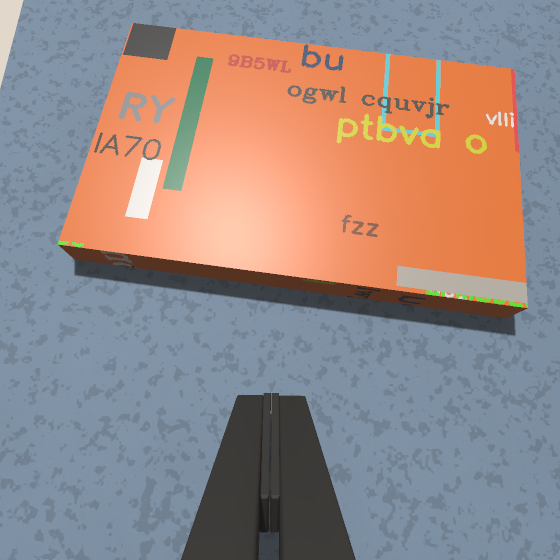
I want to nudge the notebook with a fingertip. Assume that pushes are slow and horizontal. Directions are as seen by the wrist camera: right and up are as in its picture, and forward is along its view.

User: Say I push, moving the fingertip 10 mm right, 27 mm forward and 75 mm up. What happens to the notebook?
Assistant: It slides along with almost no turn.
